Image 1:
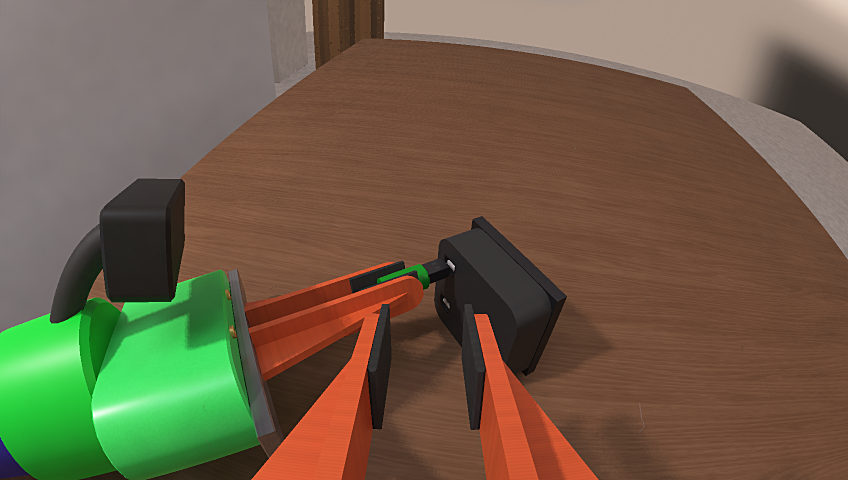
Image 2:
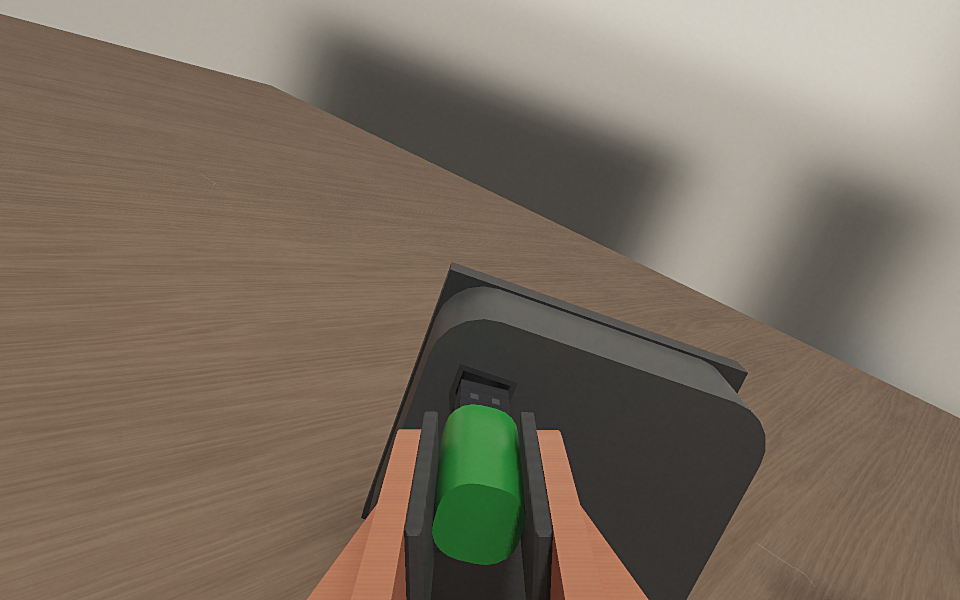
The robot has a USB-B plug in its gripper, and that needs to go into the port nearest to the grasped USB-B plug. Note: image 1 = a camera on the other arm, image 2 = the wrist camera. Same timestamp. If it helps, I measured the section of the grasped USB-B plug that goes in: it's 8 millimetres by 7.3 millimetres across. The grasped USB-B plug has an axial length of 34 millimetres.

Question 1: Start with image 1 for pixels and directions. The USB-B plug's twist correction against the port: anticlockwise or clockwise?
The twist correction is clockwise.
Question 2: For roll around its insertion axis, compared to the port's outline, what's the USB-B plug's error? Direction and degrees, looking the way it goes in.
Counterclockwise 4.8°
